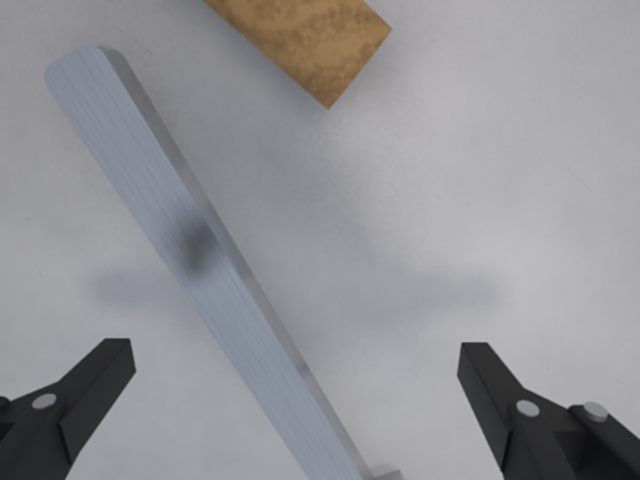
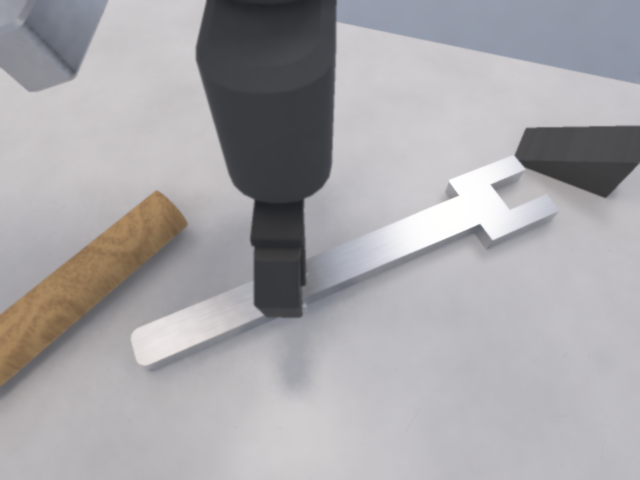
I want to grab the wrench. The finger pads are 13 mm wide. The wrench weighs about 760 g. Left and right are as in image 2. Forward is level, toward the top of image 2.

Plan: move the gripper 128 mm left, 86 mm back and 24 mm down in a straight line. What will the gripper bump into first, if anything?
The rod
